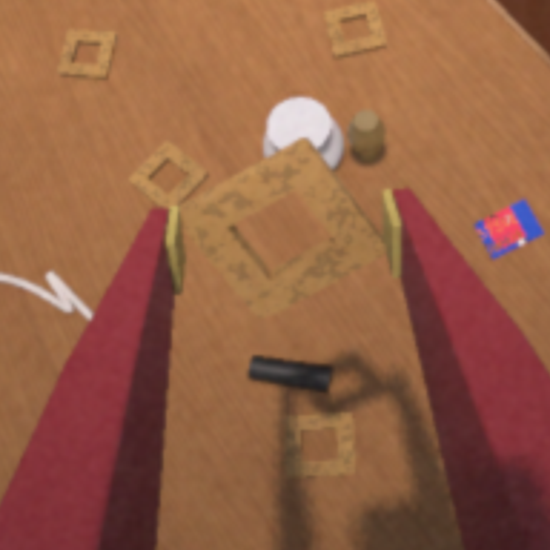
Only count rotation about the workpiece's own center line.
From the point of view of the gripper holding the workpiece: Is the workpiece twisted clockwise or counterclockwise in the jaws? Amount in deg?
counterclockwise, 29°
